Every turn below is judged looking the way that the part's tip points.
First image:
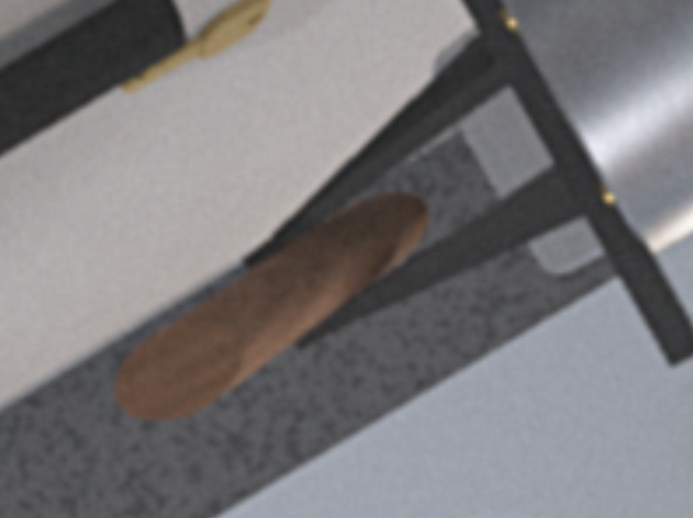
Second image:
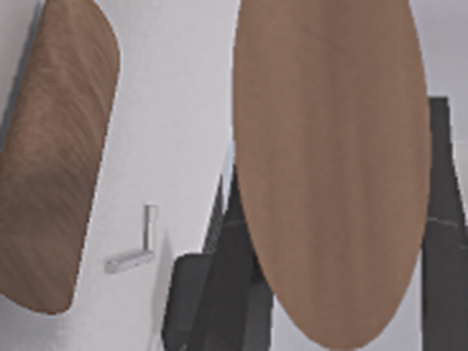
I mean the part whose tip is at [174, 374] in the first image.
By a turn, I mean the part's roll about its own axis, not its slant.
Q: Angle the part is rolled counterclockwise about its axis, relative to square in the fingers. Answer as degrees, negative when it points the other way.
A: 4

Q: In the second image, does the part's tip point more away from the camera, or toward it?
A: Away
